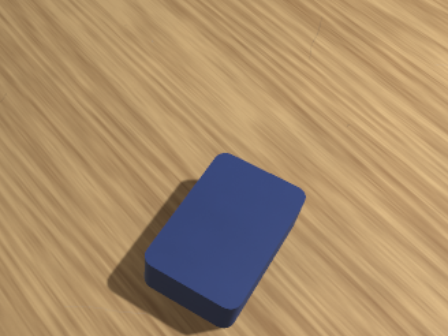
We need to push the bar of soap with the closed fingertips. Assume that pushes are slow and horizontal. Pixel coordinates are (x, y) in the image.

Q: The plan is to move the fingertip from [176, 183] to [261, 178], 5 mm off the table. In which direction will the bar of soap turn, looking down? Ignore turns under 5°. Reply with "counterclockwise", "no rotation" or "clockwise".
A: clockwise
